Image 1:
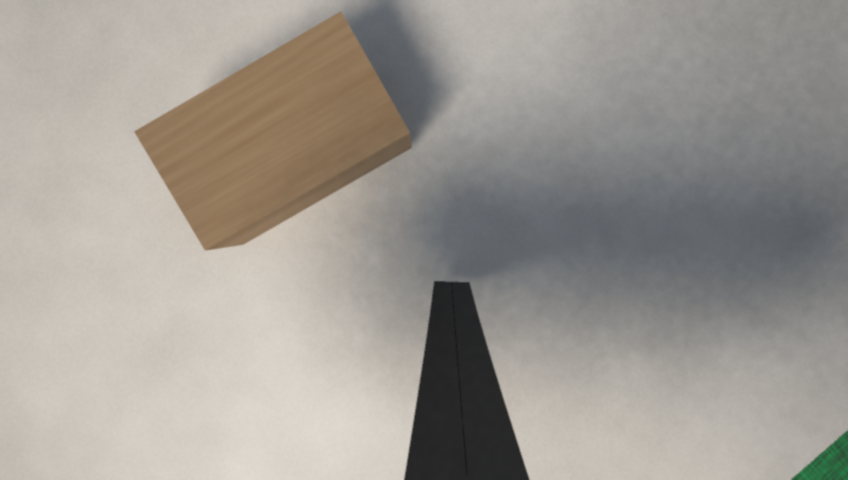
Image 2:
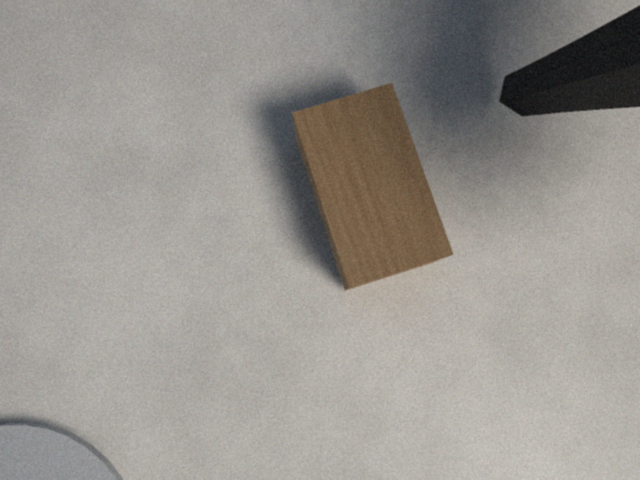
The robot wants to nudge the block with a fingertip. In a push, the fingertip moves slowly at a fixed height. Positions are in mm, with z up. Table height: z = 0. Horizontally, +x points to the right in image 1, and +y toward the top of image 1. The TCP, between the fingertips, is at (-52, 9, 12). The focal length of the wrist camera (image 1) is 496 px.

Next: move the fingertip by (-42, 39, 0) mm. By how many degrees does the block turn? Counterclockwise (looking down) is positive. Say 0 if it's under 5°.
0

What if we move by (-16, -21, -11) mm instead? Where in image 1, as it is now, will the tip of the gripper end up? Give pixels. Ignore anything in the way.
(398, 355)
